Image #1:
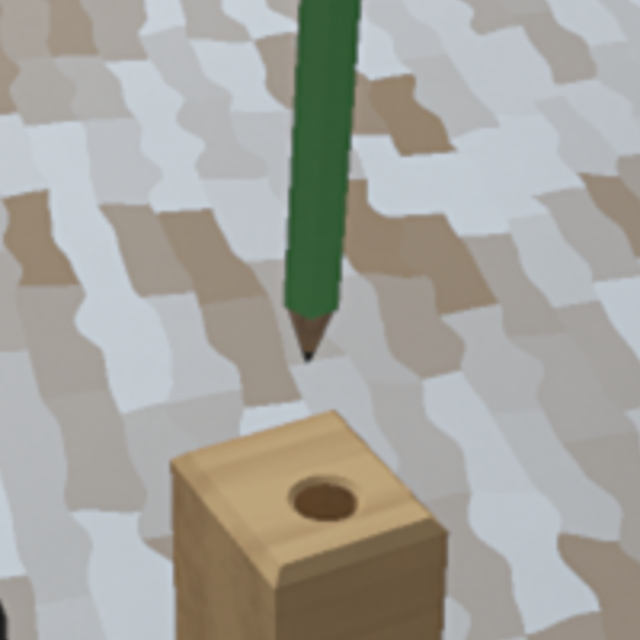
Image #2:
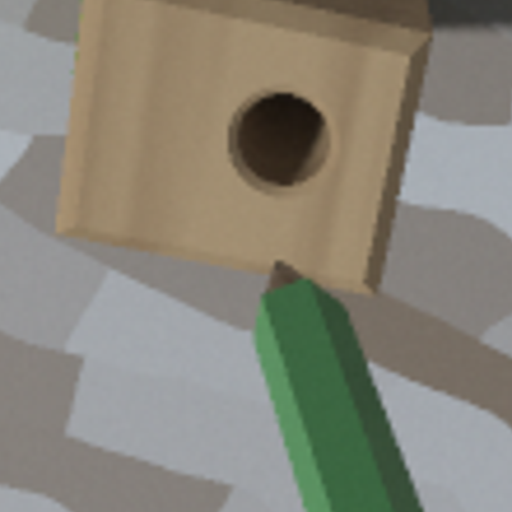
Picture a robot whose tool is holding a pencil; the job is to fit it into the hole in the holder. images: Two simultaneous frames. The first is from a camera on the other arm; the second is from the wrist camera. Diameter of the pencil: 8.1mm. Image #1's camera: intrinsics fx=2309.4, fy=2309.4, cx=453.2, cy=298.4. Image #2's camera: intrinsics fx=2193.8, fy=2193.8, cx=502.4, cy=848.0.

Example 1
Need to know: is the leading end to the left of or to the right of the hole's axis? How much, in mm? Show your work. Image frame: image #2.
Leading end at (279, 265), hole at (283, 143)
Gap along the axis ≈ 22.7 mm
Pushed straight in, it lands at (279, 175)
Its miss has a component of 4.8 px to the left
Scale that way ≈ 10.72 px/mm
Offset = 4.8 / 10.72 = 0.4 mm
Final answer: 0.4 mm left
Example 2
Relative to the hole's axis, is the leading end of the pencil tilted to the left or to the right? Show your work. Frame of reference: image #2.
Leading end at (279, 265)
30 mm back along its center line: (338, 438)
If it were straight, that would be at (278, 414)
The difference has a component of 60.0 px to the right
At about 13.33 px/mm, that's 60.0 / 13.33 = 4.5 mm
Its back end leans asin(4.5 / 30) = 9° that way, so its leading end points to the left
Final answer: left
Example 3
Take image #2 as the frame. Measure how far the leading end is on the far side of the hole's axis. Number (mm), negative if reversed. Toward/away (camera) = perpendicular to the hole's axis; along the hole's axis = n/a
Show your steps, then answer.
Image #2: leading end at (279, 265), hole at (283, 143)
Image #1: leading end at (307, 361), hole at (326, 497)
Let g be the gap along the axis, d the offset away from image #2's camera, and s the offset to the right in image #2
s ≈ -0.4 mm
In image #2 it looks 10.0 mm out along the axis: 0.31 g + 0.95 d = 10.0
In image #1 it looks 17.3 mm out along the axis: 0.8 g - 0.37 d - 0.47 s = 17.3
Solving: g = 22.8 mm, d = 3.1 mm
Final answer: 3.1
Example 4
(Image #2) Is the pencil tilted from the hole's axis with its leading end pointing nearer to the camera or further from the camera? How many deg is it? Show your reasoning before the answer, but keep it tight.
If it were straight, the pencil would be seen about 21° from end-on
It's seen about 26° from end-on
Its back end leans 26 - 21 = 5° further from the camera, so its leading end points nearer to the camera
Final answer: 5 degrees nearer
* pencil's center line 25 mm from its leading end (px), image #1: (317, 209)
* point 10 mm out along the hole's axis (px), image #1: (327, 436)
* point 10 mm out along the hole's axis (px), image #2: (284, 179)
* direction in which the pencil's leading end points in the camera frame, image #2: [-0.23, -0.63, 0.74]
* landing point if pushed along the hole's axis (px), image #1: (306, 504)
